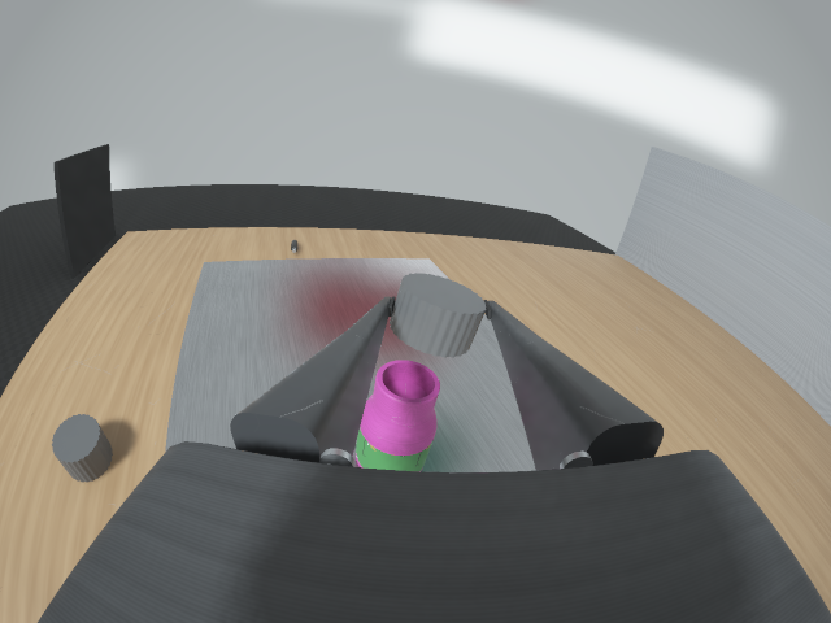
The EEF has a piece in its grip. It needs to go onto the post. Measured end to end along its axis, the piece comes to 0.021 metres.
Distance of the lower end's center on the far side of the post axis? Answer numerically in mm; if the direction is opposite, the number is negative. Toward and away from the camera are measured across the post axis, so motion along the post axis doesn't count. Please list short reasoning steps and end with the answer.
Lower end at (430, 332), post at (408, 379)
Gap along the axis ≈ 32.0 mm
Pushed straight on, it lands at (416, 383)
Its miss has a component of 1.6 px towards the camera
Scale that way ≈ 1.28 px/mm
Offset = 1.6 / 1.28 = 1.2 mm
So: -1.2

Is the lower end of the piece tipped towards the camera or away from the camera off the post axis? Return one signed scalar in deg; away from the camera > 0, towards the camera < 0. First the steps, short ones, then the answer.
If it were straight, the piece would be seen about 57° from end-on
It's seen about 63° from end-on
Its tail end leans 63 - 57 = 6° away from the camera, so its lower end points towards the camera
So: -6

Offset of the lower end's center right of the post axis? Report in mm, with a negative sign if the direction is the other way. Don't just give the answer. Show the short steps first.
Lower end at (430, 332), post at (408, 379)
Gap along the axis ≈ 32.0 mm
Pushed straight on, it lands at (416, 383)
Its miss has a component of 8.9 px right
Scale that way ≈ 1.95 px/mm
Offset = 8.9 / 1.95 = 4.6 mm
So: 4.6

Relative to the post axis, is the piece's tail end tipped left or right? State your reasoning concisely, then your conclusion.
Lower end at (430, 332)
20 mm back along its center line: (444, 293)
If it were straight, that would be at (439, 294)
The difference has a component of 4.0 px right
At about 2.31 px/mm, that's 4.0 / 2.31 = 1.7 mm
Its tail end leans asin(1.7 / 20) = 5° that way, so its lower end points left
So: right
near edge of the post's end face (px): (403, 401)
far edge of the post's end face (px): (413, 361)
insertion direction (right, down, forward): [-0.19, 0.85, 0.50]
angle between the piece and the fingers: 85°
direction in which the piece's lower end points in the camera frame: [-0.29, 0.87, 0.41]
